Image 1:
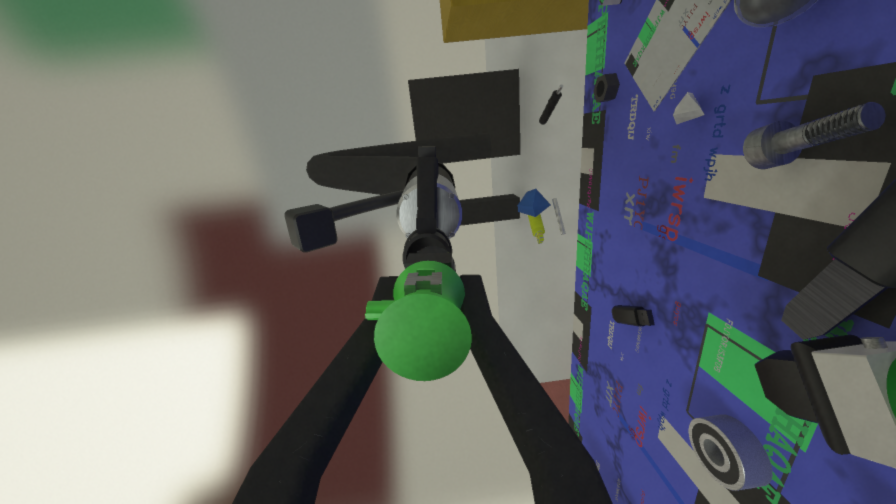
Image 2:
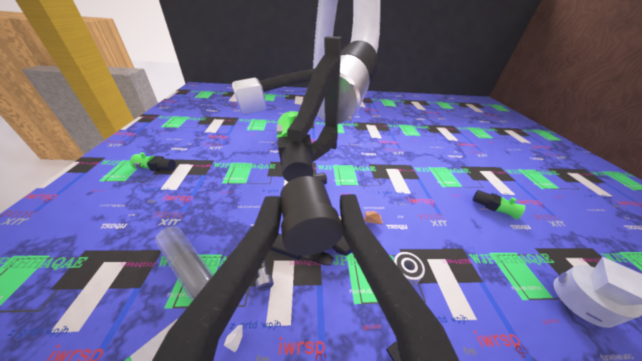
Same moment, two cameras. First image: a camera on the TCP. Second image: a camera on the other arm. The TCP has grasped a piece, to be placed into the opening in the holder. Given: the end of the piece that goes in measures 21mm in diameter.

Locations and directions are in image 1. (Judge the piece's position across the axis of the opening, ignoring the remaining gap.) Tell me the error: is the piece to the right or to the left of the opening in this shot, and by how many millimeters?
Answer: To the right, 3 millimeters
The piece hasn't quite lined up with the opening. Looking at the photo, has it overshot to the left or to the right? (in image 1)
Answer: It has overshot to the right.
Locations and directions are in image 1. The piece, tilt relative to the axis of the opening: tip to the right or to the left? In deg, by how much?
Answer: Right, 2°
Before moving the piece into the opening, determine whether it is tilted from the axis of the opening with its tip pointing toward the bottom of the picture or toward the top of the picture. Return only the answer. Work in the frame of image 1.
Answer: Up
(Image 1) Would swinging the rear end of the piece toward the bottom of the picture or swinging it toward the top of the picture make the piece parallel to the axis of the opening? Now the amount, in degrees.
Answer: Up, 5°
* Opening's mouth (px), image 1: (427, 258)
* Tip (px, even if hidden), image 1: (433, 267)
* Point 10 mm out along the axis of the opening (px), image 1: (426, 261)
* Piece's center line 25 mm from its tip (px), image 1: (430, 286)
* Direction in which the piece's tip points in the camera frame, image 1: [0.00, -0.25, 0.97]
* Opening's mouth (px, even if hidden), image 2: (303, 194)
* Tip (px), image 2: (298, 173)
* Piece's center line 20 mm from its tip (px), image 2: (296, 155)
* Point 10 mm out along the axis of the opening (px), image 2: (300, 183)
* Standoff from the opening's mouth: 23 mm
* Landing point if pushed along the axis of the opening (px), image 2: (303, 198)
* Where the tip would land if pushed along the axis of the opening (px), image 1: (433, 257)
